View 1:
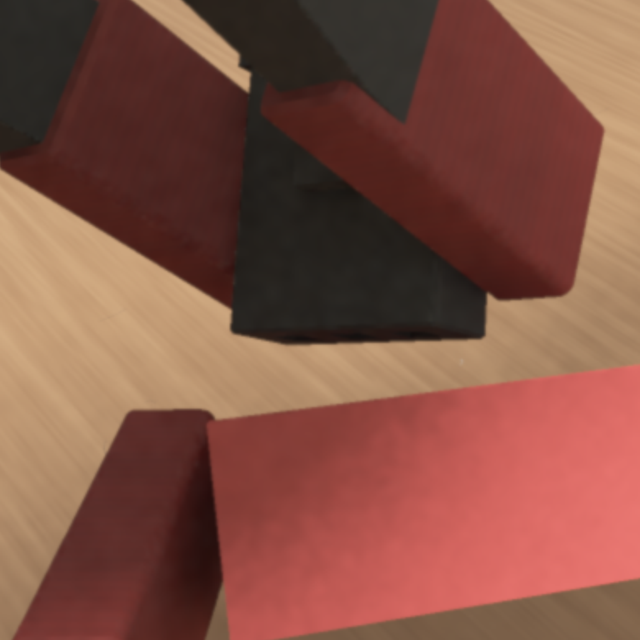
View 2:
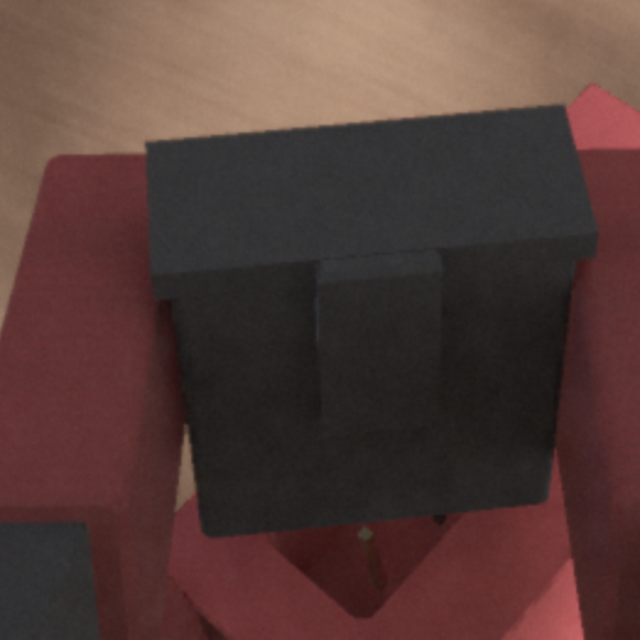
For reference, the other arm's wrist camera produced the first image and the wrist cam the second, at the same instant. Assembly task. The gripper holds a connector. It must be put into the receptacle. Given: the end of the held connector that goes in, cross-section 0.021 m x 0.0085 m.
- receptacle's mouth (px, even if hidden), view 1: (413, 400)
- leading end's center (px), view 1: (355, 336)
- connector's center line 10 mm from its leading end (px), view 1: (362, 220)
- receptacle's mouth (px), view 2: (424, 456)
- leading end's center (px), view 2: (369, 462)
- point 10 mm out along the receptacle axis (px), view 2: (408, 385)
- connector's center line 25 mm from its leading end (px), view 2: (366, 195)
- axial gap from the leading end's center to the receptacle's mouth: 6.0 mm
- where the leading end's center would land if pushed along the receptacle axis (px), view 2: (380, 502)
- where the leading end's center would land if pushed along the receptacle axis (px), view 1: (364, 407)

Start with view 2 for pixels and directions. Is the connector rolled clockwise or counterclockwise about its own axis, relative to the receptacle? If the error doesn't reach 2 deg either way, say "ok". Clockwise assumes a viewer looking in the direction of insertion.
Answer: clockwise

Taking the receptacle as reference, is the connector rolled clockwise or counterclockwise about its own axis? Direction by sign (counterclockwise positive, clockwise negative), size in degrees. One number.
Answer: -40

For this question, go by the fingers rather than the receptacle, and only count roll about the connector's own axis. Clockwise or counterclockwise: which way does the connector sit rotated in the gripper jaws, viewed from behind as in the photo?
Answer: Counterclockwise

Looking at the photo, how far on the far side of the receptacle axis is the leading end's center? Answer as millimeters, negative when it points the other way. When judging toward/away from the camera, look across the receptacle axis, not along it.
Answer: -2.3

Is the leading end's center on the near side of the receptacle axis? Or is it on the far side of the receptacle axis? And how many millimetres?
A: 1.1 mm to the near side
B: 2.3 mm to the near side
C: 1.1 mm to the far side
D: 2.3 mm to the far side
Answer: B

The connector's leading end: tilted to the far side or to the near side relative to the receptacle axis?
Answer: near side

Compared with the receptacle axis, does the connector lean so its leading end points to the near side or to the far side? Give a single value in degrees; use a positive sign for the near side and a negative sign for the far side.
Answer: 7

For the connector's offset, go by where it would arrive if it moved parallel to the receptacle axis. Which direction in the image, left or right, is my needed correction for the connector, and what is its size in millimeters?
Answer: Right, 3.5 mm

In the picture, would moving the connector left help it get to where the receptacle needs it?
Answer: No

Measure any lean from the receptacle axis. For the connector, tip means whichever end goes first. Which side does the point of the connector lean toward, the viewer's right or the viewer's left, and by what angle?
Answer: The viewer's left, 8°
